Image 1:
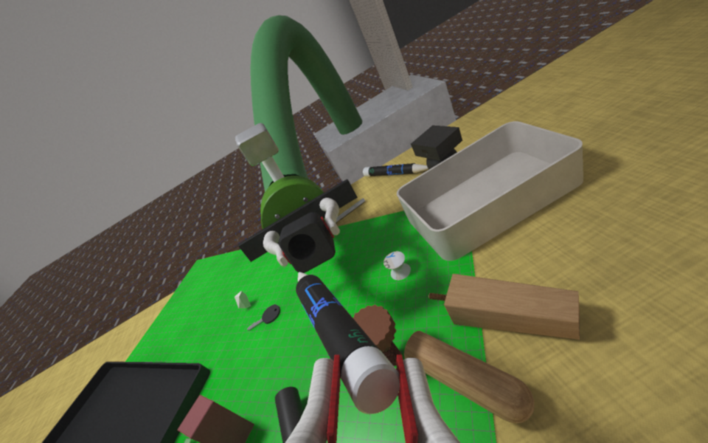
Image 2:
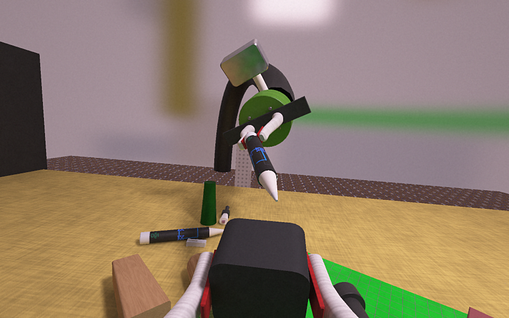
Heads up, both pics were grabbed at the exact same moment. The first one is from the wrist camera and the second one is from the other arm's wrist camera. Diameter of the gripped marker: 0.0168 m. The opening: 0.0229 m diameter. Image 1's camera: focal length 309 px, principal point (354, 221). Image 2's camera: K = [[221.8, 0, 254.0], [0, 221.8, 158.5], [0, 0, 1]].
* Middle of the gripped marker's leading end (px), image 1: (299, 273)
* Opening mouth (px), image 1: (302, 247)
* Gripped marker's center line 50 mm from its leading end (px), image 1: (317, 299)
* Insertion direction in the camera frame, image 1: [-0.12, -0.28, 0.95]
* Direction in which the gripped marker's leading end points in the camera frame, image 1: [-0.35, -0.13, 0.93]
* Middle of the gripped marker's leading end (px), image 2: (276, 200)
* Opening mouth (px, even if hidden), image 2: (270, 243)
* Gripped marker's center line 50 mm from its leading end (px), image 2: (263, 167)
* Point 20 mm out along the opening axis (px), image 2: (272, 218)
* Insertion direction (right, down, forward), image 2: [-0.13, 0.40, -0.91]
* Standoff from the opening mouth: 42 mm
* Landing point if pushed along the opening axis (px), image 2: (273, 248)
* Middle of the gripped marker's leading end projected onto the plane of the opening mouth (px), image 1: (302, 250)

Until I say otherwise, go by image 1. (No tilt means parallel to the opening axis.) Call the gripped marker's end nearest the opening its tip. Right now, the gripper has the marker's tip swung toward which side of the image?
Left

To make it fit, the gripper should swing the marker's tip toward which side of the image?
Right

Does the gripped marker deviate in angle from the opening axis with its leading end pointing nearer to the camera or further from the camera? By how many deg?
Further, 10 deg

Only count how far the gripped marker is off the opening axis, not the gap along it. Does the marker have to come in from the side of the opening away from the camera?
Yes

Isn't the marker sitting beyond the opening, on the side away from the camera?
Yes
